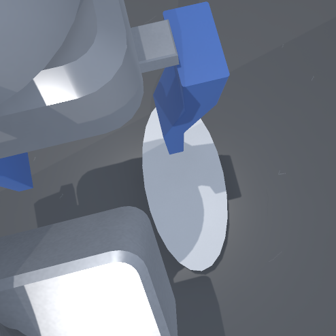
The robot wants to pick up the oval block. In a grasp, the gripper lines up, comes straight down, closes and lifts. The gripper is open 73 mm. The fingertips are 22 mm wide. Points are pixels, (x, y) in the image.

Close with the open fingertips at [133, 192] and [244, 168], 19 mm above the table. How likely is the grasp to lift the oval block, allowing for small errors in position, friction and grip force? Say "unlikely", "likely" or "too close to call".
too close to call
